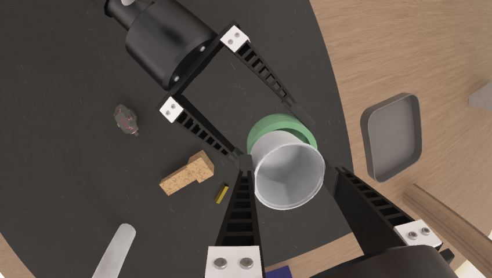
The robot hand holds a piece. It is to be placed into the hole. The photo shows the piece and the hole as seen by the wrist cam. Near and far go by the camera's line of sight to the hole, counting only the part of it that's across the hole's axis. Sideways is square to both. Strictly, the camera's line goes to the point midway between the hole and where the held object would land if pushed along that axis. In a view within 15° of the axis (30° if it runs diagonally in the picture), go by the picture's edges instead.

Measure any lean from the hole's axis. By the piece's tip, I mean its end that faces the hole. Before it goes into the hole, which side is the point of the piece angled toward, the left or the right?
It's angled toward the left.

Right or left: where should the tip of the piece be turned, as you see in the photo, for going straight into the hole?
right

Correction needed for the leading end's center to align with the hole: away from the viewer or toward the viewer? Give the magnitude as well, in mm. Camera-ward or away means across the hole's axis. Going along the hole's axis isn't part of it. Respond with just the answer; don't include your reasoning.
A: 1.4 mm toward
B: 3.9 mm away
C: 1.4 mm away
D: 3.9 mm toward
B

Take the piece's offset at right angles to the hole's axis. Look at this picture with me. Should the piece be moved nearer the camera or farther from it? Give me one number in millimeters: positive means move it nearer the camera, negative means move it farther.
-3.9 mm

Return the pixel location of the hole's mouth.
(283, 156)

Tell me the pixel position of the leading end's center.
(276, 156)

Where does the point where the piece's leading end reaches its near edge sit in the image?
(266, 133)

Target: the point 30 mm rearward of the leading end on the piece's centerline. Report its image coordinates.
(287, 174)

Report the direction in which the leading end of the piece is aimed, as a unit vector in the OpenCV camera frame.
[-0.12, -0.34, 0.93]

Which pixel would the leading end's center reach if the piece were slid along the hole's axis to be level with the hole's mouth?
(276, 154)

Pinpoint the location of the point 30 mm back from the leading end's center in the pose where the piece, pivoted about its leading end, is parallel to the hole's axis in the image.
(283, 174)
